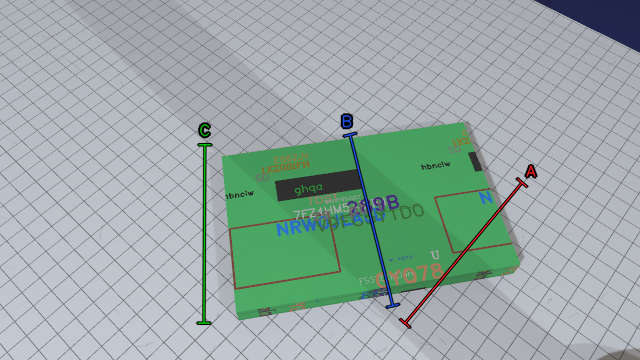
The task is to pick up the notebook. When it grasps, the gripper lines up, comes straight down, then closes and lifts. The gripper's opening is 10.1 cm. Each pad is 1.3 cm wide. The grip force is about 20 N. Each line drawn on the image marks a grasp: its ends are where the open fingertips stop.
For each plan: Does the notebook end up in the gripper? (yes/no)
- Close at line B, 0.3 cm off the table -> yes
